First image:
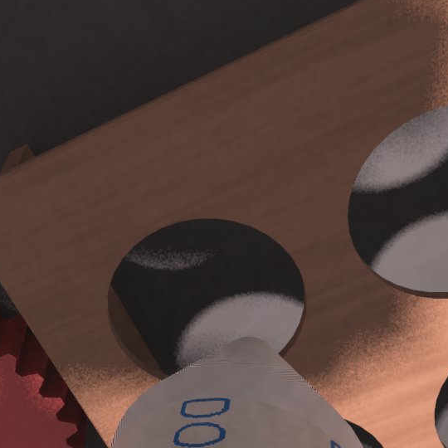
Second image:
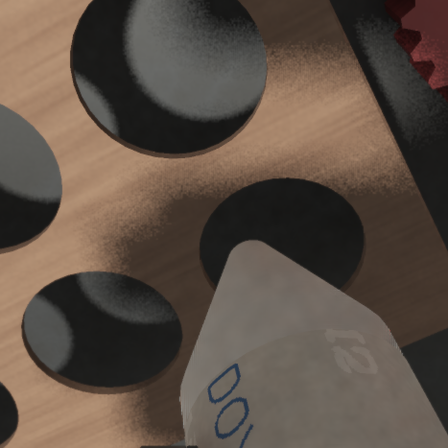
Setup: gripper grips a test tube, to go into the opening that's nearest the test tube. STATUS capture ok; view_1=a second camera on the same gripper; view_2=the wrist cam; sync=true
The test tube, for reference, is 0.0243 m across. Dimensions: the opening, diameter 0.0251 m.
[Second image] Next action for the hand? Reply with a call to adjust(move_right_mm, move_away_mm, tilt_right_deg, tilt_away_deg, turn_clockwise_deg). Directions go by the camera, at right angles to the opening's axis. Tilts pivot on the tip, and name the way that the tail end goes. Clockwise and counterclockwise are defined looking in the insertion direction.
adjust(4.8, 3.6, -10, -5, 0)
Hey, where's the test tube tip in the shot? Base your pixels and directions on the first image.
x=250, y=359
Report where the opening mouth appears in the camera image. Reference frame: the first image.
x=205, y=308
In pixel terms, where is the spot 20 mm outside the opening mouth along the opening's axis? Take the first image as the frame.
x=217, y=413
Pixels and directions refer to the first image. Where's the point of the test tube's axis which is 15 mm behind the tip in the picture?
x=241, y=435
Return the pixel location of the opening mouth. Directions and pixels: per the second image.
x=283, y=252
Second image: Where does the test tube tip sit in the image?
x=249, y=257
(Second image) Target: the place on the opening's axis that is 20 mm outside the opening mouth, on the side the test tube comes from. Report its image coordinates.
x=295, y=344
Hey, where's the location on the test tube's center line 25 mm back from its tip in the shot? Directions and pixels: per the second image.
x=298, y=404
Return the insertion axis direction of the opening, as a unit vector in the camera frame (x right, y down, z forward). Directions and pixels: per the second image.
[-0.05, -0.45, 0.89]
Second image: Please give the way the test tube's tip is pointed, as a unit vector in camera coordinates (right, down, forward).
[-0.23, -0.50, 0.83]
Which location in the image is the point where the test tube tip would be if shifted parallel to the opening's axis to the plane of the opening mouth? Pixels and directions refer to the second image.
x=248, y=234
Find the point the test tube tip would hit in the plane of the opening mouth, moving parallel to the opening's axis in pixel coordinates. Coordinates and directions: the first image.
x=244, y=331
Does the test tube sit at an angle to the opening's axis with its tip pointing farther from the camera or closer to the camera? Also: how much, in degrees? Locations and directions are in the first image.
farther, 6°
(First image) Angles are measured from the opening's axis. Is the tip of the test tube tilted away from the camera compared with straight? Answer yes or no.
yes
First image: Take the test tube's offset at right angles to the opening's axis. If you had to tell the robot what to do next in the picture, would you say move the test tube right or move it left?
I'd say move it left.
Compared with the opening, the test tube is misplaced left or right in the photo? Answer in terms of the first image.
Right
